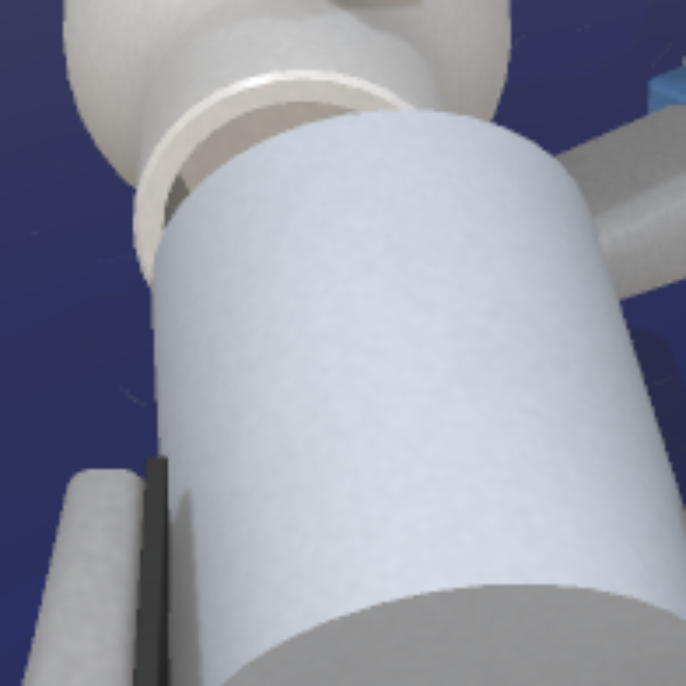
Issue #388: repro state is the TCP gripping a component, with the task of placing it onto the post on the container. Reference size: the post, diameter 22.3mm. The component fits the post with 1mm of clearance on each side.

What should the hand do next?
Tilt the component's rear end 2° to the left and 19° toward the viewer, pivoting on its leading end. Move the component 4.4 mm to the left. Then guide it straight on.
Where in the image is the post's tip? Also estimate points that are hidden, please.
(301, 227)
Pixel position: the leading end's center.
(373, 267)
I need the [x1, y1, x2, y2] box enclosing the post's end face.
[141, 80, 462, 368]
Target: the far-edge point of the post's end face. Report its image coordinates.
(317, 368)
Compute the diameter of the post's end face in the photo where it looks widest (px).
323
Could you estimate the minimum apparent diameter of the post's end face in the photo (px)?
288
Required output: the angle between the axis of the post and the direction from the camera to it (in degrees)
30
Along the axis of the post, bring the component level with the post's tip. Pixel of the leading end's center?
(368, 229)
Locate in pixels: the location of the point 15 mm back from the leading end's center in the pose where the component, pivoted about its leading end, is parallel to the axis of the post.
(394, 412)
